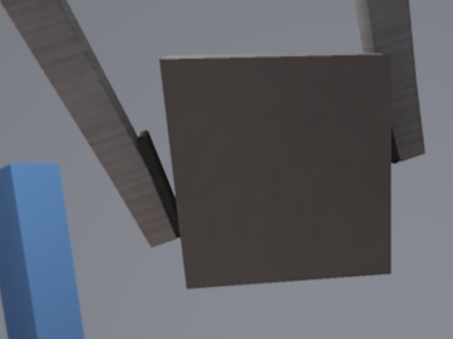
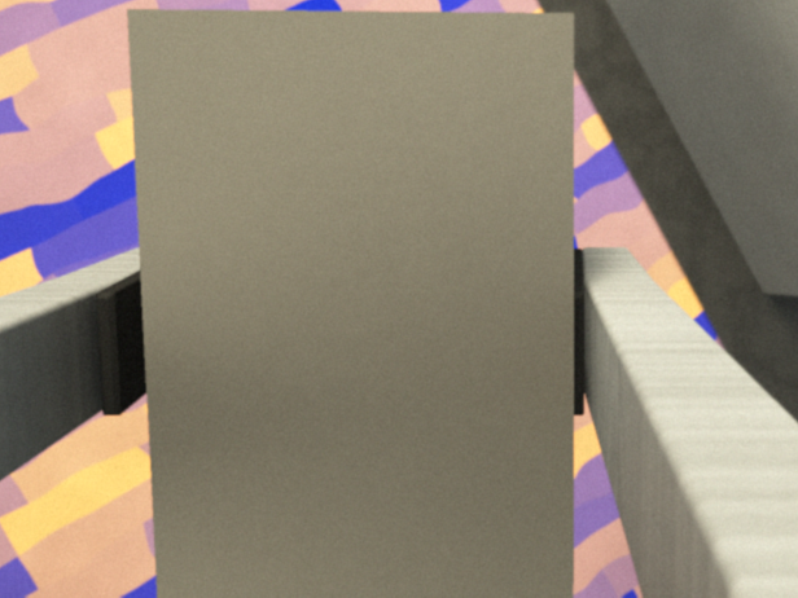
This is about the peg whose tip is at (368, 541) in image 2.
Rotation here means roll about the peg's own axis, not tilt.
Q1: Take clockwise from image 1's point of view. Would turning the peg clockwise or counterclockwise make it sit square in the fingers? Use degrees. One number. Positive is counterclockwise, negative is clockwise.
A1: 16
